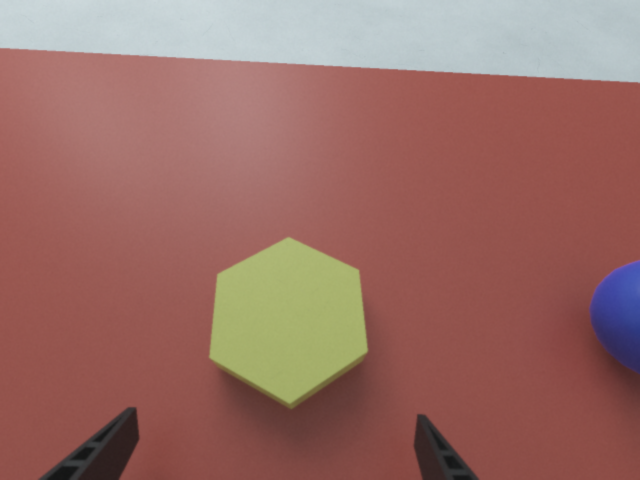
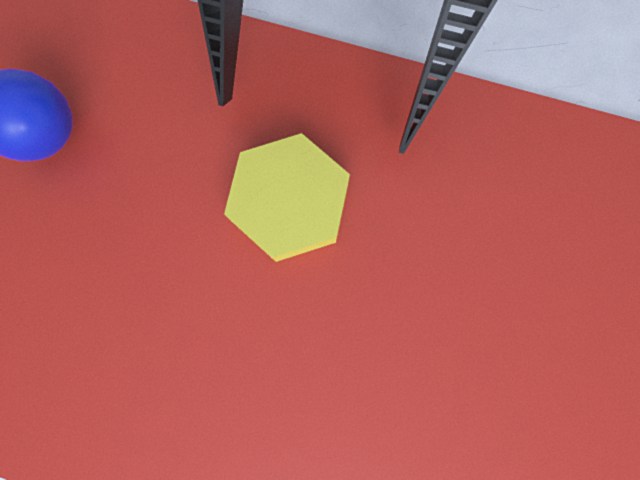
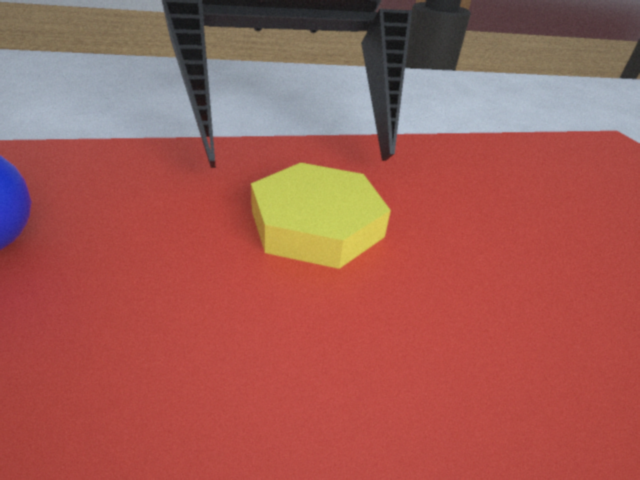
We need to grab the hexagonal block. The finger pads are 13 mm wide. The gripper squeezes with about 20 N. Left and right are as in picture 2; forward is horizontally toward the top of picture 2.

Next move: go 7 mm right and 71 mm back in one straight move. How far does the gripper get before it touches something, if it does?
About 44 mm
